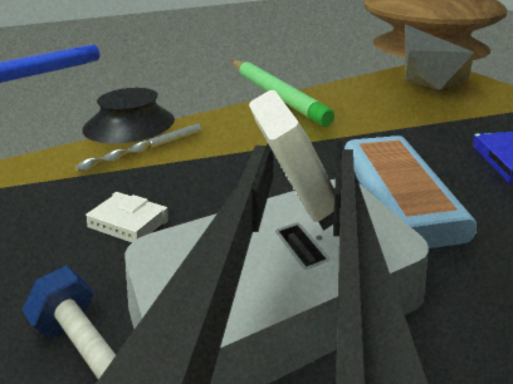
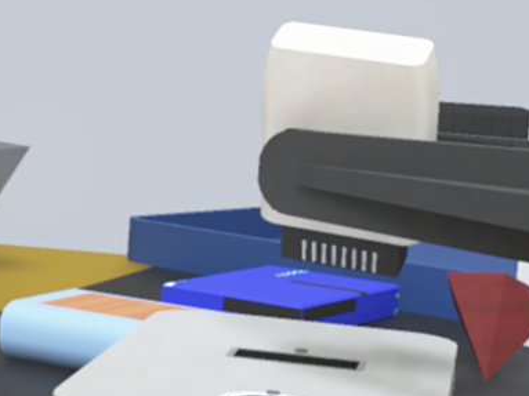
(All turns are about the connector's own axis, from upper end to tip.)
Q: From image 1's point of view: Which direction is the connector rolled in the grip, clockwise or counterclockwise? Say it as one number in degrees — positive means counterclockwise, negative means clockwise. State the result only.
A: 27.7
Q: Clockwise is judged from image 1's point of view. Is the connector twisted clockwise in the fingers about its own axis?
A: no
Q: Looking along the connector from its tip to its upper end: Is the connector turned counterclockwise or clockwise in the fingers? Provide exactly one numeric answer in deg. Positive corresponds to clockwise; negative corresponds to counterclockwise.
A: 27.7
